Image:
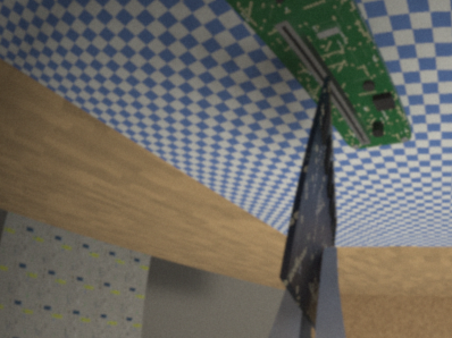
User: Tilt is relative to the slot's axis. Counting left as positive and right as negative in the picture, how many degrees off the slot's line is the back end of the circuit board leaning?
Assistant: 1.8°
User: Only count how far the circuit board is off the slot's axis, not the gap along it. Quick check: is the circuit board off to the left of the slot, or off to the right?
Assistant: It's off to the right.
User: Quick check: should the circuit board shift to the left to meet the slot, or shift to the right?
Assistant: It should shift to the left.
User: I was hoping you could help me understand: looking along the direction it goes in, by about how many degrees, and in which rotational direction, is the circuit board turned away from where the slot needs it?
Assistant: 22.9° clockwise
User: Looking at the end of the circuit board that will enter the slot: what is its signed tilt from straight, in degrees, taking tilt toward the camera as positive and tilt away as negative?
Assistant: -10.6°
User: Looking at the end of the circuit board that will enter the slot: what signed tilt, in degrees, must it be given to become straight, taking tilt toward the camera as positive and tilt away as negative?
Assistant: 10.6°
